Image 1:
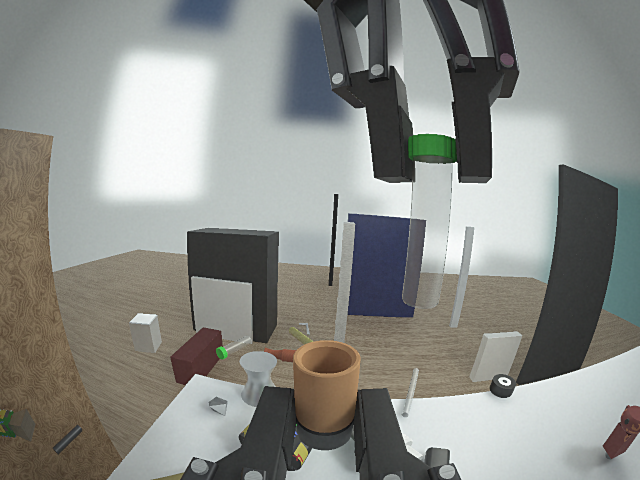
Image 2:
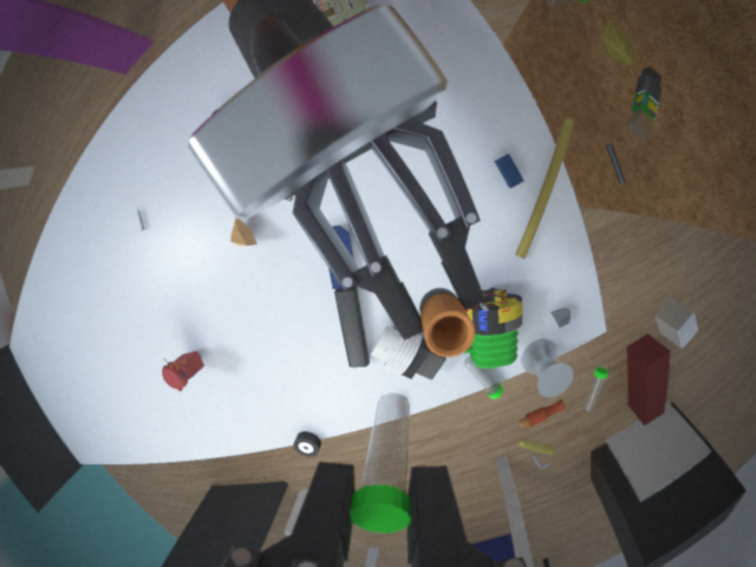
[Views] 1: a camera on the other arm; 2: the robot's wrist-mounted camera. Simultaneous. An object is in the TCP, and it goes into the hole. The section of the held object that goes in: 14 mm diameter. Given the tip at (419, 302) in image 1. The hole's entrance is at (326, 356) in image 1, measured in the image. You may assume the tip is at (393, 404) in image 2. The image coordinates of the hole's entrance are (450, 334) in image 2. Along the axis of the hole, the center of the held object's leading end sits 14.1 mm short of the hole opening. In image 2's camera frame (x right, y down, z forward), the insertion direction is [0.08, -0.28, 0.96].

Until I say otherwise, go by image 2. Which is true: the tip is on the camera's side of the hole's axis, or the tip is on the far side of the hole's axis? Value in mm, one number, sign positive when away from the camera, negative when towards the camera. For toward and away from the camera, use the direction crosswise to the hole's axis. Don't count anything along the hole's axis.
22.3
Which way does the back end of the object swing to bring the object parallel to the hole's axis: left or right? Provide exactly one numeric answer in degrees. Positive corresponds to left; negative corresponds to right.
-2
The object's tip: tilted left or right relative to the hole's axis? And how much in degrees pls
2° right
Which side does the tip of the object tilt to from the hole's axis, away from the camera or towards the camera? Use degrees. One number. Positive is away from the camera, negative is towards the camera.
1
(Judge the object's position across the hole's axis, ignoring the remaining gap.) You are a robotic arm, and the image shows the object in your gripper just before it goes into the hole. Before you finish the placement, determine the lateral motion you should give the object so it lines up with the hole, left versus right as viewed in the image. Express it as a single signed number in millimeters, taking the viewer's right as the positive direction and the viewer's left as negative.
+28.3 mm
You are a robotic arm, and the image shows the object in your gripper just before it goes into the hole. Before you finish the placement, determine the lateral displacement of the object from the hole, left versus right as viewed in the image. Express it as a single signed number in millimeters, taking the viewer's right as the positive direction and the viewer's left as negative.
-28.3 mm
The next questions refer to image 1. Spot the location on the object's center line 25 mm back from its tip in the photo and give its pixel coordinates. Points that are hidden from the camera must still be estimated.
(428, 233)
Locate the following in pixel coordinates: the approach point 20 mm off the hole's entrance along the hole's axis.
(327, 300)
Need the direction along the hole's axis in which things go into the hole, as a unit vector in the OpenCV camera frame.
[0.00, 0.99, 0.17]
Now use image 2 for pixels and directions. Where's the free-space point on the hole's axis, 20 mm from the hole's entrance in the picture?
(458, 356)
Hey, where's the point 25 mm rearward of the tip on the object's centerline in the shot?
(389, 444)
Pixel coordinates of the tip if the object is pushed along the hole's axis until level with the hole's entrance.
(394, 386)
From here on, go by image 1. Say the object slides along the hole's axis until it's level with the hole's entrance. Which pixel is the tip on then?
(415, 335)
